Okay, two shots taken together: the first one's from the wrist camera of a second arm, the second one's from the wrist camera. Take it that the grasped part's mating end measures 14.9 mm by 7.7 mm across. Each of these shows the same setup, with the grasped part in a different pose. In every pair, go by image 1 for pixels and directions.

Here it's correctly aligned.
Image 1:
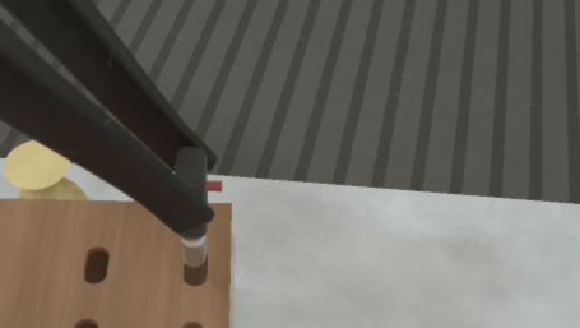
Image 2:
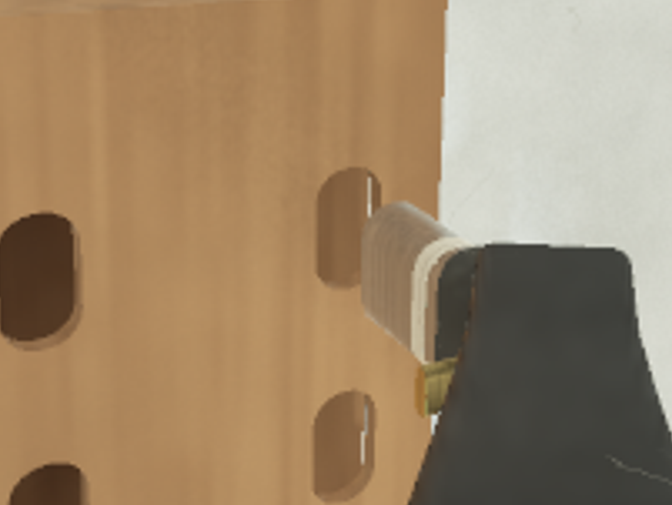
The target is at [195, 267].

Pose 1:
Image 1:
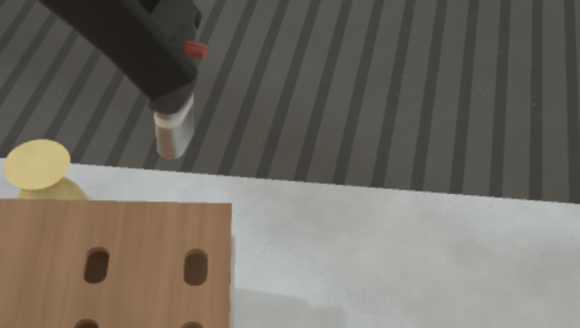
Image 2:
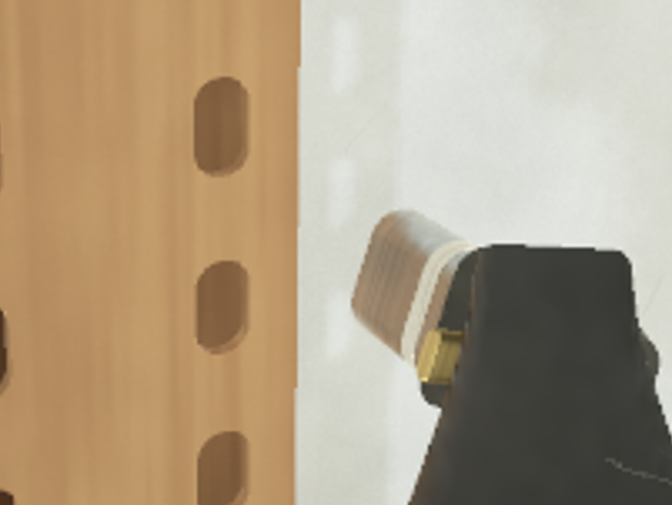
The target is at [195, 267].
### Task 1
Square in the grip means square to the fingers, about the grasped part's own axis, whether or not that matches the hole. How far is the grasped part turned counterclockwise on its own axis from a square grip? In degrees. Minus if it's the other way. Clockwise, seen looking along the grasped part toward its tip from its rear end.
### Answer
-19
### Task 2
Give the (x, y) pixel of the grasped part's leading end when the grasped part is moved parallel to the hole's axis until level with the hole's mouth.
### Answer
[185, 262]
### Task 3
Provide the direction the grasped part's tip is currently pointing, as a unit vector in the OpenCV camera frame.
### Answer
[0.00, 0.62, 0.78]
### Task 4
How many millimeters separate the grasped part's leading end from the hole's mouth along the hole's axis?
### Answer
63.7 mm

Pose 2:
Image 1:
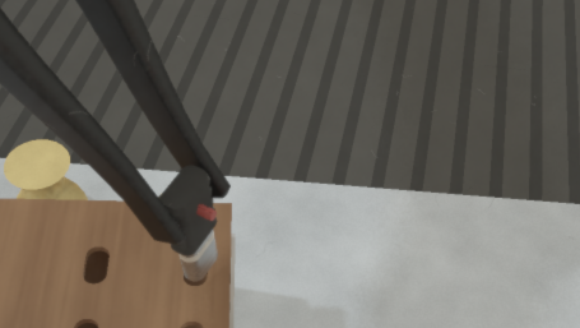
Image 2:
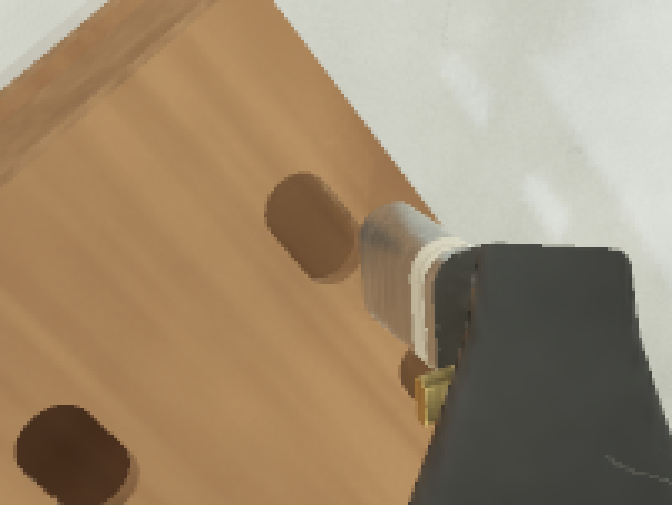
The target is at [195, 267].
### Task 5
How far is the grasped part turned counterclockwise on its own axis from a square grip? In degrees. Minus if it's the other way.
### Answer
5
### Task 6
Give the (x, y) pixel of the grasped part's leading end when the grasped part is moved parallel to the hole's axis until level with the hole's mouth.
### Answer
[201, 278]
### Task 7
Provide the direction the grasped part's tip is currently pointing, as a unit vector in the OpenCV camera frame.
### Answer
[0.10, 0.59, 0.80]
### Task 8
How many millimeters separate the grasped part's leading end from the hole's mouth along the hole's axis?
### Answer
8.9 mm

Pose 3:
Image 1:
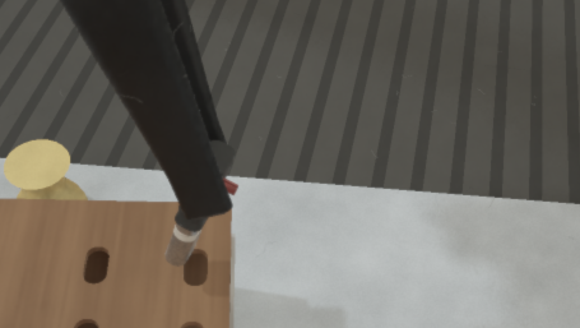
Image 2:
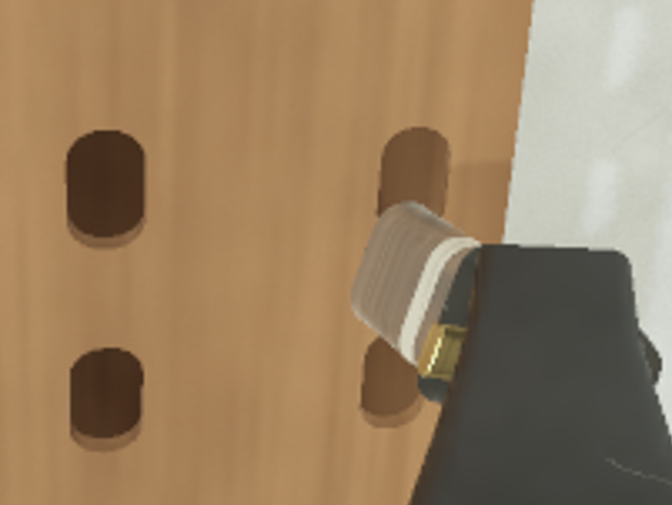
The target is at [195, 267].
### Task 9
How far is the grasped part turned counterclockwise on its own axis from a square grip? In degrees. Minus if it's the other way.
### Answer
-21
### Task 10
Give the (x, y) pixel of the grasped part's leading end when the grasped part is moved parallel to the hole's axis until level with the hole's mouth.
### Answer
[181, 272]
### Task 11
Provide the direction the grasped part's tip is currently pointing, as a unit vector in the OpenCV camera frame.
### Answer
[-0.29, 0.69, 0.66]
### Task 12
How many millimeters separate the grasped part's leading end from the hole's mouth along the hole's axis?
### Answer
13.5 mm

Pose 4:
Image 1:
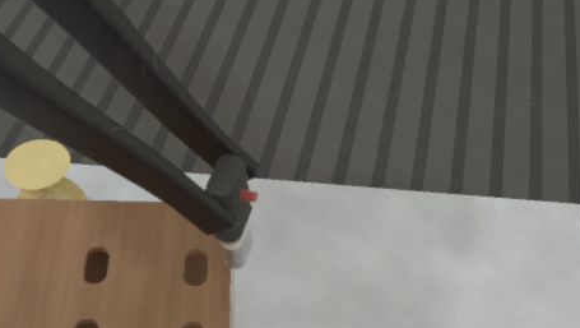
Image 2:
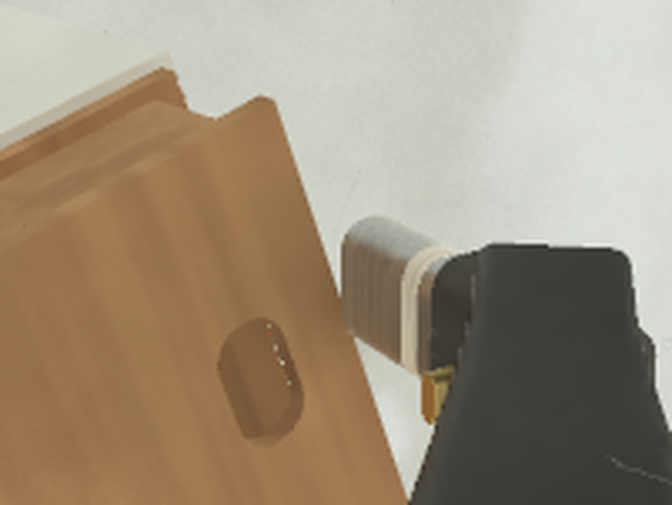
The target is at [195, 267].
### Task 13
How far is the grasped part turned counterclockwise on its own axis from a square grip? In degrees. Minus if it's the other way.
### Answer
0
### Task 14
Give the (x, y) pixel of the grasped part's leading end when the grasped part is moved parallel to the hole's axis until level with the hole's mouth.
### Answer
[239, 256]
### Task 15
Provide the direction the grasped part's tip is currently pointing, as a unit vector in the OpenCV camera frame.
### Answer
[0.12, 0.60, 0.79]
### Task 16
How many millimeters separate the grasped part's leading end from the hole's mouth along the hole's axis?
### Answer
2.2 mm
